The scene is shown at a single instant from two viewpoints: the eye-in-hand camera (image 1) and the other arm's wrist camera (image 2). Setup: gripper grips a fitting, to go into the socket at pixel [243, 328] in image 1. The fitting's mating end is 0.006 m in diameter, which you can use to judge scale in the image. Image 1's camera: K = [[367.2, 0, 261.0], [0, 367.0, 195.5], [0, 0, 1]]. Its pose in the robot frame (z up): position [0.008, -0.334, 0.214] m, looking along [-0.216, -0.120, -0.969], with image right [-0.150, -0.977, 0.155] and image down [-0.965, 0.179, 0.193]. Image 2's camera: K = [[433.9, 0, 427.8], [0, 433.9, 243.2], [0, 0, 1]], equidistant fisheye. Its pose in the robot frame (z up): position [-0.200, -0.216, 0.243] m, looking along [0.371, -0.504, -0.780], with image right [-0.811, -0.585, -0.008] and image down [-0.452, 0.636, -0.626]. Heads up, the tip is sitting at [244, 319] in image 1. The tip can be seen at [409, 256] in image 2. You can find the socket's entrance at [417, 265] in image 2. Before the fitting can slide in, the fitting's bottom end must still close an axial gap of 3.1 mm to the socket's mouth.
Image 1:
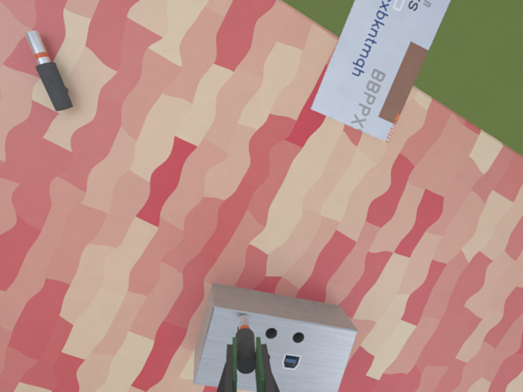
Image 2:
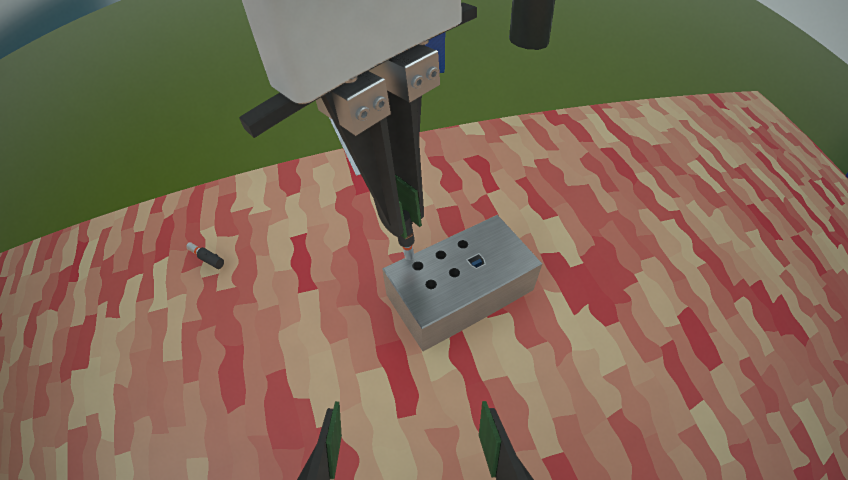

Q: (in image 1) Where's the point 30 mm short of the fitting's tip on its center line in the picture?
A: [245, 353]
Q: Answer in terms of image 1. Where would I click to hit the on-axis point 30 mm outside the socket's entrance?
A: [250, 363]
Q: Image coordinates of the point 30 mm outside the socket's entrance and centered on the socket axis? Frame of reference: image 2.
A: [416, 233]
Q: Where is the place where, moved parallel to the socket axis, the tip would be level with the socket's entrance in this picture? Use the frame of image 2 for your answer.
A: [409, 259]
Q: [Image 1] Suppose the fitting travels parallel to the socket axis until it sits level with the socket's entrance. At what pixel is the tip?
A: [243, 316]
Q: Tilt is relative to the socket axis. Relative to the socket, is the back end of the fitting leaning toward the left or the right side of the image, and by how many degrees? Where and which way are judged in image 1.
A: Toward the left side, 5 degrees
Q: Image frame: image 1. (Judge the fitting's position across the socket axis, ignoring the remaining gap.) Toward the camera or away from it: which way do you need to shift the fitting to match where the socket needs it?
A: Away
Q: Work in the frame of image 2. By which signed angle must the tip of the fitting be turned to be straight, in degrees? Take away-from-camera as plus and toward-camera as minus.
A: -3°
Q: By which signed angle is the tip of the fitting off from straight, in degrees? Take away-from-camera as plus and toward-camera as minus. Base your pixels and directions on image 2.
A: +3°
